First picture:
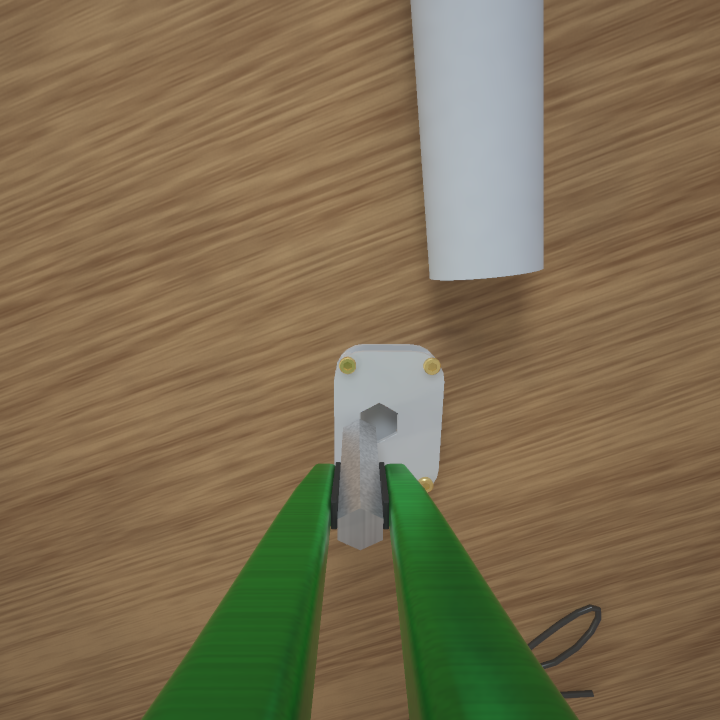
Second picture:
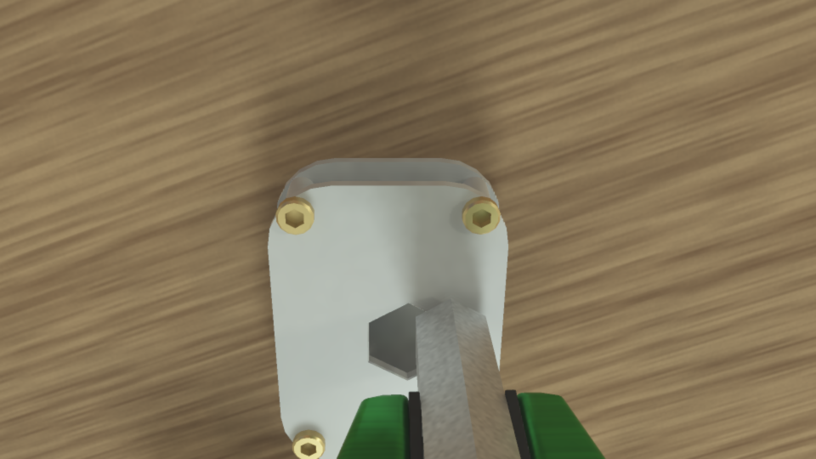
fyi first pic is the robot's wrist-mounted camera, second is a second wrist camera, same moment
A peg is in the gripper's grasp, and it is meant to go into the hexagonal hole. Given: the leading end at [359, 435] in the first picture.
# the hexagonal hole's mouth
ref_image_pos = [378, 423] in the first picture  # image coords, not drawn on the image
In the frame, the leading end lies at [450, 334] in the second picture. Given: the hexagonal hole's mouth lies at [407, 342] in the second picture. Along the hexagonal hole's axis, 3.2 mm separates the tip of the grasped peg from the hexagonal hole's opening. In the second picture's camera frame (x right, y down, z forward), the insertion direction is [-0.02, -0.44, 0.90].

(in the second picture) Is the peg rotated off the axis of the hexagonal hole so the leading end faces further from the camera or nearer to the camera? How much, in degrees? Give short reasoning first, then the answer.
If it were straight, the peg would be seen about 34° from end-on
It's seen about 28° from end-on
Its back end leans 34 - 28 = 6° nearer to the camera, so its leading end points further from the camera
Answer: 6 degrees further

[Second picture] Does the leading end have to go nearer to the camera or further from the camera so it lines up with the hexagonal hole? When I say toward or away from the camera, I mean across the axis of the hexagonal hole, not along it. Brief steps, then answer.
The second picture: leading end at [450, 334], hexagonal hole at [407, 342]
The first picture: leading end at [359, 435], hexagonal hole at [378, 423]
Let g be the gap along the axis, d the offset away from the second picture's camera, and s the offset to the right in the second picture
s ≈ 8.3 mm
In the second picture it looks -1.2 mm out along the axis: 0.56 g + 0.83 d - 0.04 s = -1.2
In the first picture it looks 4.0 mm out along the axis: 0.4 g - 0.92 d - 0.03 s = 4.0
Solving: g = 3.2 mm, d = -3.2 mm
Answer: further

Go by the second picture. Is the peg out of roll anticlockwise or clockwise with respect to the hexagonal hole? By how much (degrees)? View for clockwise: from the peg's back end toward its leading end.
1 degree anticlockwise
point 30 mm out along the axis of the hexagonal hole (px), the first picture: [382, 458]
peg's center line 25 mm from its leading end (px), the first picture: [359, 471]
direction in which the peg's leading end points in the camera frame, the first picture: [-0.01, -0.35, 0.94]
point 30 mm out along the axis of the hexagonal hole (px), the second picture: [412, 446]
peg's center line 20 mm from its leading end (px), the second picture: [458, 391]
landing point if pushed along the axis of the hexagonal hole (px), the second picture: [449, 325]
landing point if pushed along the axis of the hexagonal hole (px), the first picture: [359, 432]
